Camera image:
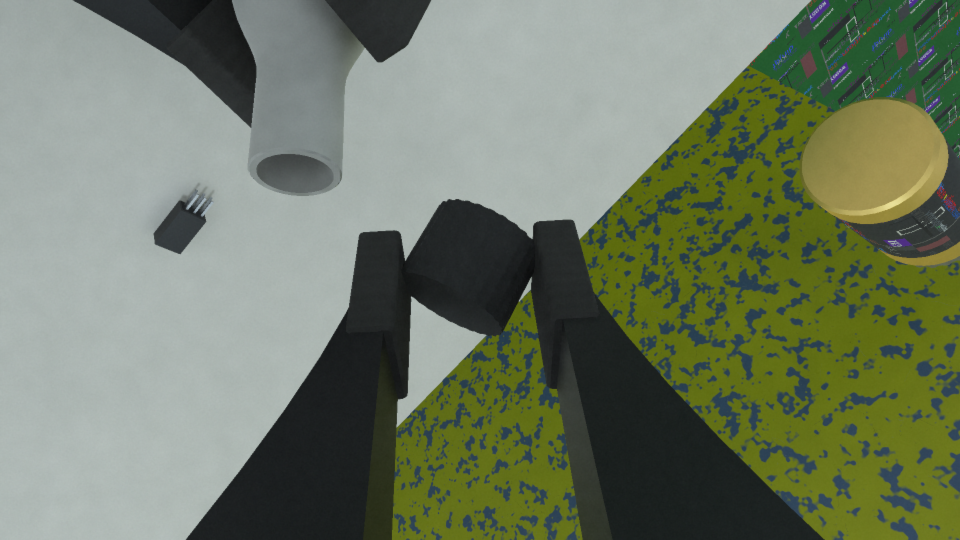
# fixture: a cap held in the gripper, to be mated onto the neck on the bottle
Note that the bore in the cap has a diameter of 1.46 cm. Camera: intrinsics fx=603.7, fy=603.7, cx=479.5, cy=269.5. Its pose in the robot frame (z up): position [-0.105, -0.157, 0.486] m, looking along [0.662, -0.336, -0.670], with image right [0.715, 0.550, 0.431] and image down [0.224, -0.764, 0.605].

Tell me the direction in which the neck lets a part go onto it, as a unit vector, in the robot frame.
[0.00, 0.55, -0.84]
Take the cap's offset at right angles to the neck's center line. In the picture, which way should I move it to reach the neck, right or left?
left
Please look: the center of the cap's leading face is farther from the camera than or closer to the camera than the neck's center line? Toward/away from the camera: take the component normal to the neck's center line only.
Farther
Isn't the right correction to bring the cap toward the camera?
Yes
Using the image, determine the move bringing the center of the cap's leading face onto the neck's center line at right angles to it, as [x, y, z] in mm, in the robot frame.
[-31.6, -8.9, -5.8]
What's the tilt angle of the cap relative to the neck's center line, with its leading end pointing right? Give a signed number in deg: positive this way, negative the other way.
30
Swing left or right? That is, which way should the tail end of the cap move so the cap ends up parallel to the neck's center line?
Right
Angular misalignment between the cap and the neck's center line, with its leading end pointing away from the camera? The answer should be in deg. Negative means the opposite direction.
-5
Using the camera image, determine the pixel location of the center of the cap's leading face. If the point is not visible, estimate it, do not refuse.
(488, 234)
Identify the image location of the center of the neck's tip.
(295, 174)
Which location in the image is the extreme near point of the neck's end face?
(287, 149)
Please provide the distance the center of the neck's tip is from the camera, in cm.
10.0 cm
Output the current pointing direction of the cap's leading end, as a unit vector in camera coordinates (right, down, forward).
[0.46, -0.83, 0.33]
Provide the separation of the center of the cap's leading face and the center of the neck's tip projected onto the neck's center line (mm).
5.3
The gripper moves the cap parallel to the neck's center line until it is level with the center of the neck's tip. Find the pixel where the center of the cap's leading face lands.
(486, 208)
